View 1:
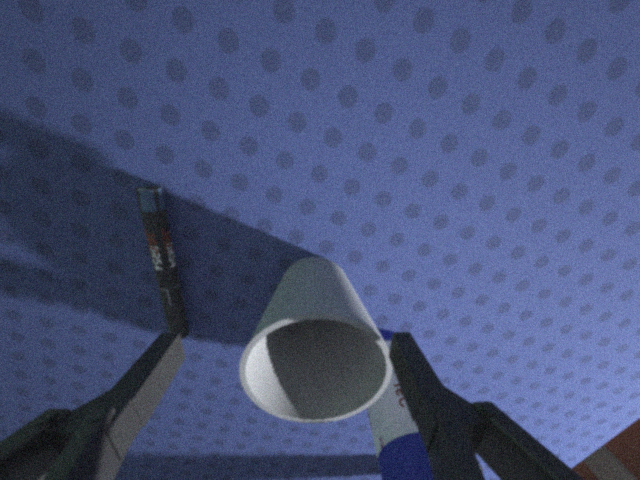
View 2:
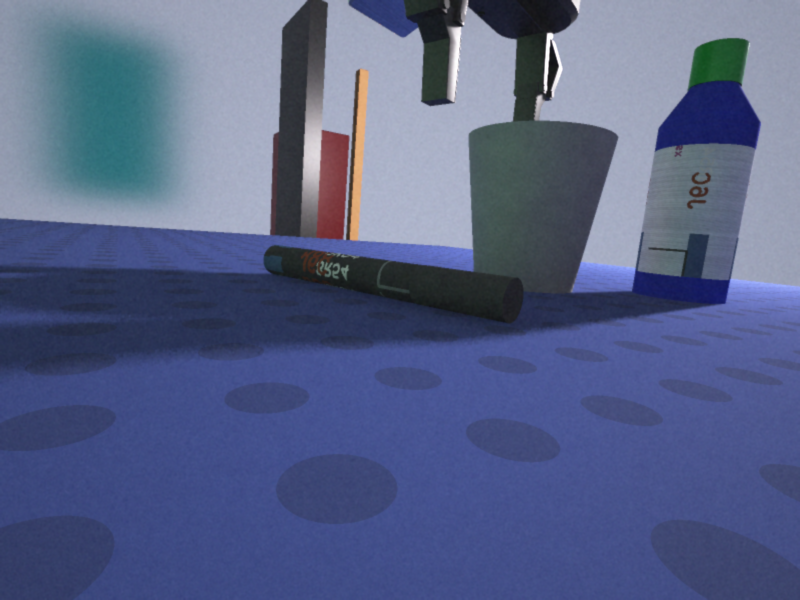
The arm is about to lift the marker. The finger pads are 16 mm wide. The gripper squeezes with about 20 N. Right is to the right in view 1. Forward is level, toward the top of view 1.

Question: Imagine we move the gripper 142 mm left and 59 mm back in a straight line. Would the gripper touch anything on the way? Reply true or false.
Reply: false
